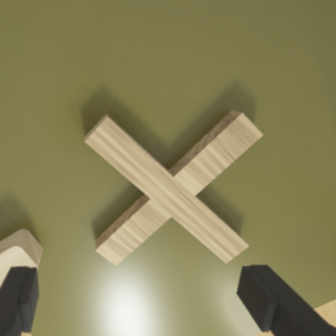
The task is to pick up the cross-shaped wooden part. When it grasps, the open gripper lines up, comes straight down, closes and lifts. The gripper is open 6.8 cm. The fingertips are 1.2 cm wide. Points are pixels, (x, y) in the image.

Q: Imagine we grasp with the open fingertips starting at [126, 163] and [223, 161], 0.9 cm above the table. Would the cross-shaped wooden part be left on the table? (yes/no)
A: yes
